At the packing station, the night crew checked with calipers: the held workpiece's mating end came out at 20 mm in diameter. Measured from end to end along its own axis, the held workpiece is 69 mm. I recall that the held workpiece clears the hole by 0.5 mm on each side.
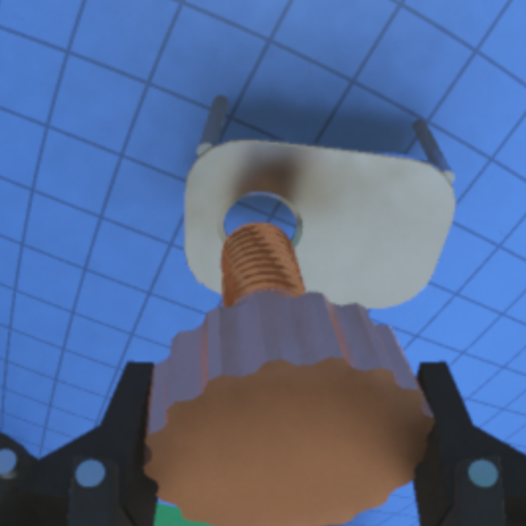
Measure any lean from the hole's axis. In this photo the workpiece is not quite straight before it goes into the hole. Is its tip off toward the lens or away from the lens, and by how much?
Away from the lens, 9°

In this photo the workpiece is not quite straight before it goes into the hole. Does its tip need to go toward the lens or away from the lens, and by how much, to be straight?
Toward the lens, 9°

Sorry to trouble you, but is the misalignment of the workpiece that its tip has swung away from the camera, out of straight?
Yes

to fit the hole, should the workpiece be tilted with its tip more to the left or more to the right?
right
